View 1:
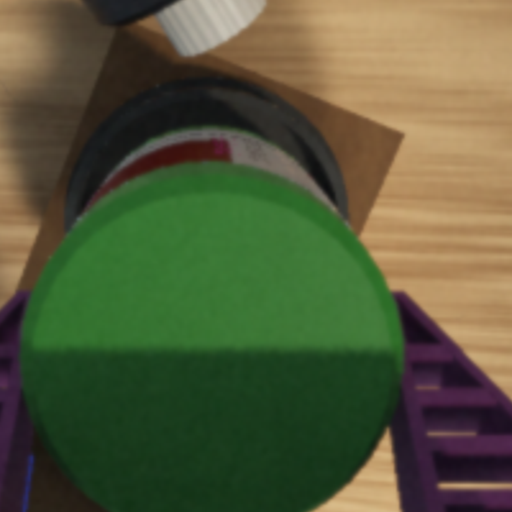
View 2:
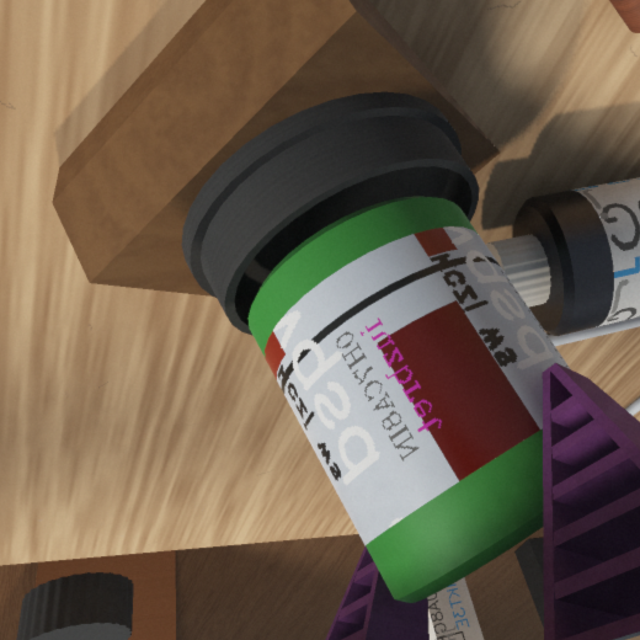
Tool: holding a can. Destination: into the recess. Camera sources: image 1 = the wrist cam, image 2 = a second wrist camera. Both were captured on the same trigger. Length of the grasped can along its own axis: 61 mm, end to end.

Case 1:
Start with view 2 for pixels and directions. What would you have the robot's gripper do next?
It's lined up and straight, so guide it straight in.

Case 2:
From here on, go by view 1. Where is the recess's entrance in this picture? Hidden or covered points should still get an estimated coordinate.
[206, 231]

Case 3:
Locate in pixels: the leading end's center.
[208, 245]

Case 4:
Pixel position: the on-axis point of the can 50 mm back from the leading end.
[210, 336]

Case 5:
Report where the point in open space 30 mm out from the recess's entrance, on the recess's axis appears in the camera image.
[207, 274]

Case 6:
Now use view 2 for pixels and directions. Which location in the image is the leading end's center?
[359, 270]

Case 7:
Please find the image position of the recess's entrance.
[362, 258]

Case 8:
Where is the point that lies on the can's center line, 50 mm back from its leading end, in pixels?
[484, 476]

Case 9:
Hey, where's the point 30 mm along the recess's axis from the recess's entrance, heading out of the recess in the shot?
[433, 374]

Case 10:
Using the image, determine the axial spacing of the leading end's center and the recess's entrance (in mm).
2.6 mm

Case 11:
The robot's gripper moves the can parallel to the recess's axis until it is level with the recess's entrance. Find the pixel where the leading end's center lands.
[353, 260]

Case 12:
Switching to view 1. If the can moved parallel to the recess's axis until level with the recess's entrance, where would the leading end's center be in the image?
[208, 242]

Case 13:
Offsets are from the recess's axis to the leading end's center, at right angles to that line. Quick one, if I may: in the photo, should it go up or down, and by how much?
Up, 2.2 mm

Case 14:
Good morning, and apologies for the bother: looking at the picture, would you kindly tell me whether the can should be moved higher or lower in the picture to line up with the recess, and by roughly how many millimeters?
Higher, by 2.2 mm

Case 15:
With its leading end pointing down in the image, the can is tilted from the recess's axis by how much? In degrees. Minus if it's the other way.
0
